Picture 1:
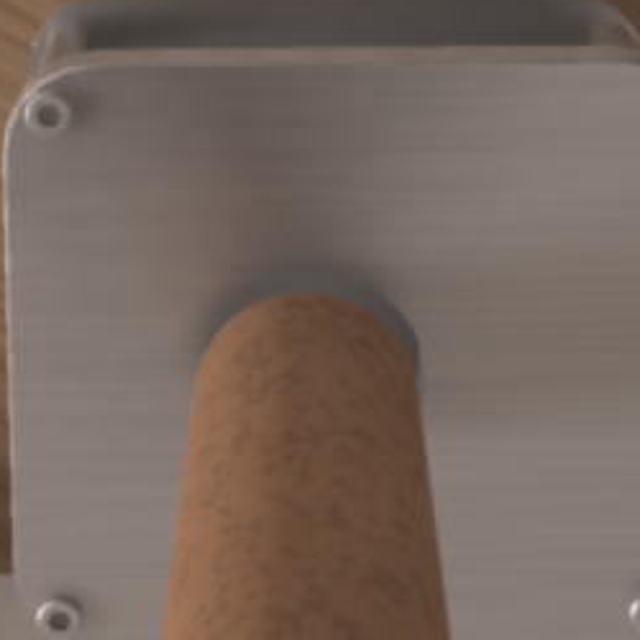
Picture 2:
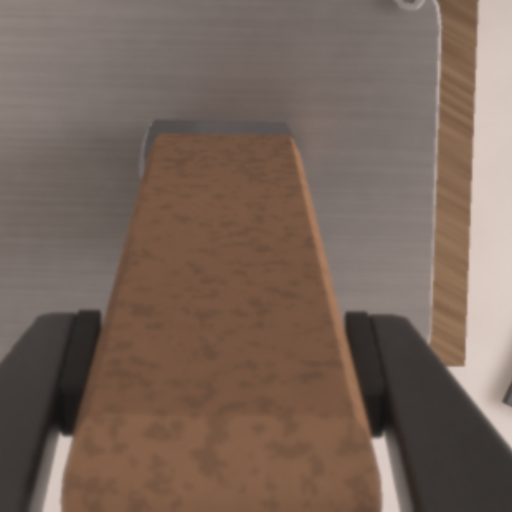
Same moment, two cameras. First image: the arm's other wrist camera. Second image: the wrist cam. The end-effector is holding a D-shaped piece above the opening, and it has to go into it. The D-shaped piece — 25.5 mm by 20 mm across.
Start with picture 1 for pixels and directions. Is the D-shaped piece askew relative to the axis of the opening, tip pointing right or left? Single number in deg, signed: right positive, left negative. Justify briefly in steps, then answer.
Tip at [306, 399]
30 mm back along its center line: [305, 531]
If it were straight, that would be at [323, 530]
The difference has a component of 18.0 px left
At about 10.16 px/mm, that's 18.0 / 10.16 = 1.8 mm
Its back end leans asin(1.8 / 30) = 3° that way, so its tip points right
Answer: 3
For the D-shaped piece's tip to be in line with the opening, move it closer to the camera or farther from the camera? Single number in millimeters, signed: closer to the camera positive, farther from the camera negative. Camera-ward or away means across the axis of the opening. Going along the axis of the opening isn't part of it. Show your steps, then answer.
Picture 1: tip at [306, 399], opening at [312, 382]
Picture 2: tip at [224, 178], opening at [219, 167]
Let g be the gap along the axis, d the offset away from picture 1's camera, and s the offset to the right in picture 1
s ≈ -1.1 mm
In picture 1 it looks 1.8 mm out along the axis: 0.41 g + 0.91 d + 0.01 s = 1.8
In picture 2 it looks 1.6 mm out along the axis: 0.25 g - 0.9 d + 0.36 s = 1.6
Solving: g = 5.8 mm, d = -0.6 mm
Answer: -0.6
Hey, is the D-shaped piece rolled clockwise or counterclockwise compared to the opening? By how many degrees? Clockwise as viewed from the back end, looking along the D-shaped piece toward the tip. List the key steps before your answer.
Across its tip, its midline runs from [194, 397] to [418, 401]
Matched to the opening, that would run from [194, 397] to [418, 401]
So it's rolled about 0°
Answer: 0°
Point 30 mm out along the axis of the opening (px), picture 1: [331, 506]
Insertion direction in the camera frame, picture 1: [-0.01, -0.17, 0.98]
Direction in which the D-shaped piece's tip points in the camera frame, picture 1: [0.05, -0.18, 0.98]
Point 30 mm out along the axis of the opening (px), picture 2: [205, 220]
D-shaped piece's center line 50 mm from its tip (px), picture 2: [223, 284]
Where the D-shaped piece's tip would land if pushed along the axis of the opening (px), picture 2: [226, 170]
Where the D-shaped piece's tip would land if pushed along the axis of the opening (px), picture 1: [303, 378]
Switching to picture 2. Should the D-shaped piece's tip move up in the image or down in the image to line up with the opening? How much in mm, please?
Up, 0.4 mm
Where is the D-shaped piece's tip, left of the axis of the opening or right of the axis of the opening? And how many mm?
Right, 1.1 mm
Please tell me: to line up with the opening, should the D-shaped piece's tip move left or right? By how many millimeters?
Left, 1.1 mm
